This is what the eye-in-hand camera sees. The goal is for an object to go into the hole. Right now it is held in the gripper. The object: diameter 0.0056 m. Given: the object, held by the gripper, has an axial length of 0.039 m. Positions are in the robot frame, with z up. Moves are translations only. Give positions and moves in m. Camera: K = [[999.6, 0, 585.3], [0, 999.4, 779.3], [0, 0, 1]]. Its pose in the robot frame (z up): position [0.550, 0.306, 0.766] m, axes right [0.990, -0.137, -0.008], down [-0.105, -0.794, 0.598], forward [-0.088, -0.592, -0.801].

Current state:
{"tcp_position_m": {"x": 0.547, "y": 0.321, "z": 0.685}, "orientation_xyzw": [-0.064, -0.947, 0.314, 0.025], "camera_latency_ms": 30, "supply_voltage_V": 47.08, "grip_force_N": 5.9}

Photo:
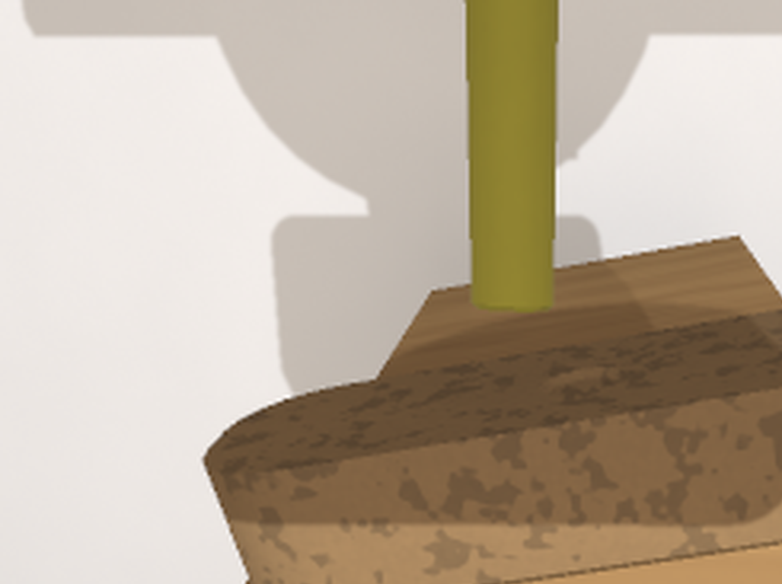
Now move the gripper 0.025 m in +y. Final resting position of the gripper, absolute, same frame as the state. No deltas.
{"x": 0.547, "y": 0.346, "z": 0.685}
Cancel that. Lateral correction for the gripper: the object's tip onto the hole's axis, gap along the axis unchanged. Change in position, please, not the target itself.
{"x": 0.003, "y": 0.000, "z": -0.014}
